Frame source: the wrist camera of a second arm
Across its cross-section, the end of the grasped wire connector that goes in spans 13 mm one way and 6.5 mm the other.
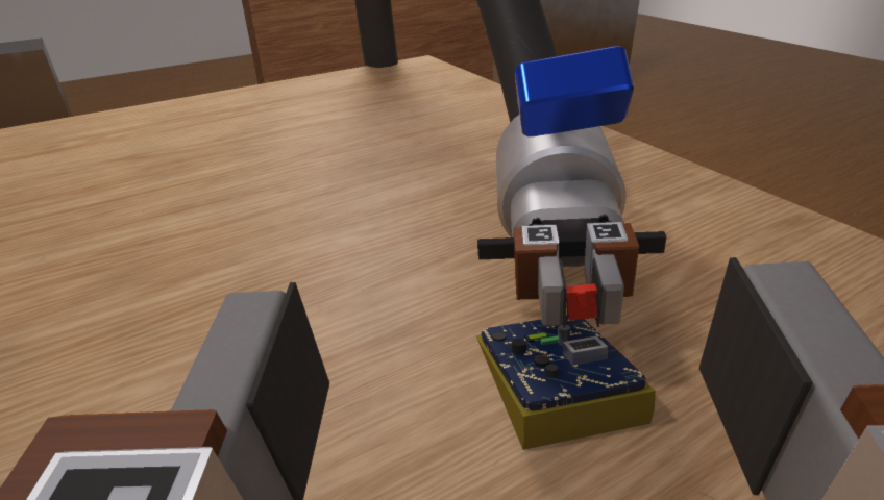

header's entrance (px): (585,344)
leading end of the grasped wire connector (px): (582,316)
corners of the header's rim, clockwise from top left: (568,343), (594,338), (601,345), (575,350)
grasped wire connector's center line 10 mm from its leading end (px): (580,297)
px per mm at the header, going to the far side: 1.0
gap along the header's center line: 16 mm
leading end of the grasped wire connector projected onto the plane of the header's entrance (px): (581,345)
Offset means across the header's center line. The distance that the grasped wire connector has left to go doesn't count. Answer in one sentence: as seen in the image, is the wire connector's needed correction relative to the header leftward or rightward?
Its needed correction is rightward.
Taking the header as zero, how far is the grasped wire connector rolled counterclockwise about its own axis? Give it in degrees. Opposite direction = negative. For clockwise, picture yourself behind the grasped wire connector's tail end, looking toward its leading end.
-17
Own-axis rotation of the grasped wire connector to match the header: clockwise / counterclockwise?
counterclockwise
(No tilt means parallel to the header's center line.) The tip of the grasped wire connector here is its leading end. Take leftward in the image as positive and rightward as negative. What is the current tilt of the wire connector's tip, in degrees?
-4°
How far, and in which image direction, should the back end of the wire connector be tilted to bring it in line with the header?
4° to the right
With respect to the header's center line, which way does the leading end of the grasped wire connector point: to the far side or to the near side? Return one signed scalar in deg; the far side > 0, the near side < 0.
2
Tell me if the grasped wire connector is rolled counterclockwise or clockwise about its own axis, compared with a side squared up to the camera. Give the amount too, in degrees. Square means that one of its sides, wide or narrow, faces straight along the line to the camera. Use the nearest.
counterclockwise, 6 degrees
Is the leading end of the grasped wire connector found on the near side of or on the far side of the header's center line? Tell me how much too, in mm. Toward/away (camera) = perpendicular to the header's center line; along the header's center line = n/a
near side, 1 mm
